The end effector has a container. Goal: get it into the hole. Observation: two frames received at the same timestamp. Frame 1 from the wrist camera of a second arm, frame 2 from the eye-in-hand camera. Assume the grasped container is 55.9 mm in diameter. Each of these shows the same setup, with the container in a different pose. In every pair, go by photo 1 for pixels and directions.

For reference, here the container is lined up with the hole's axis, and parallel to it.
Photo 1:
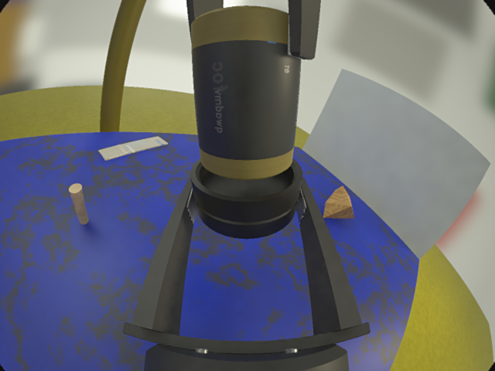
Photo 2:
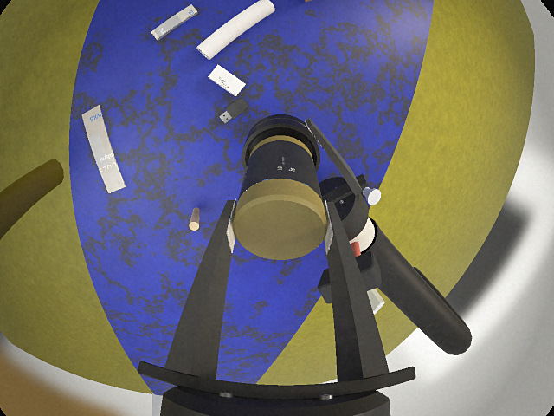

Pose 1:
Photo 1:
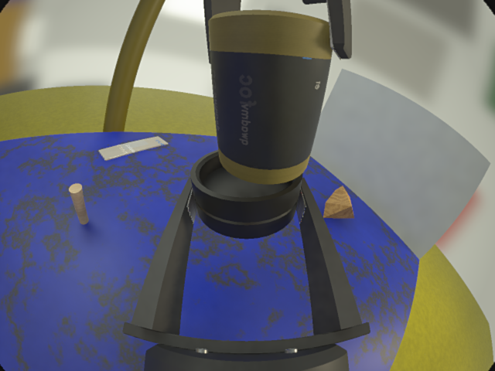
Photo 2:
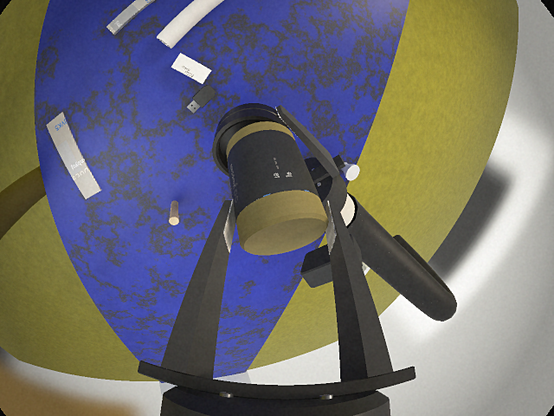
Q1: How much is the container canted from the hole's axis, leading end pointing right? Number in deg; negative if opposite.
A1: -1.0
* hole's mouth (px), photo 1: [246, 166]
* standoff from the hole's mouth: 7 mm

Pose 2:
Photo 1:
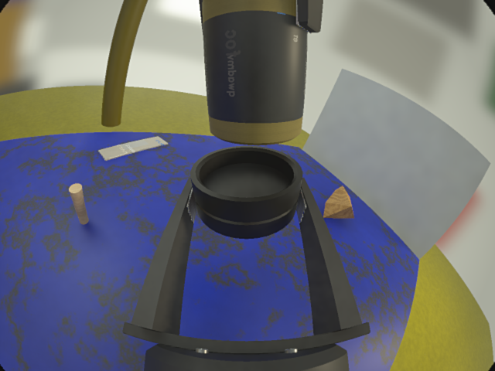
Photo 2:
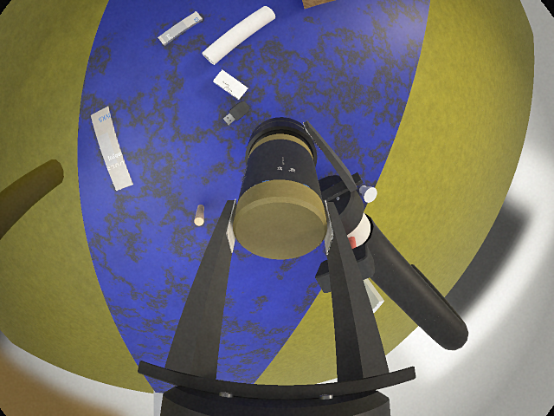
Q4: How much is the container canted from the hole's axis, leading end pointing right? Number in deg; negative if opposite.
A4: 0.8
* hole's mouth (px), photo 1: [246, 166]
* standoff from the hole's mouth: 22 mm
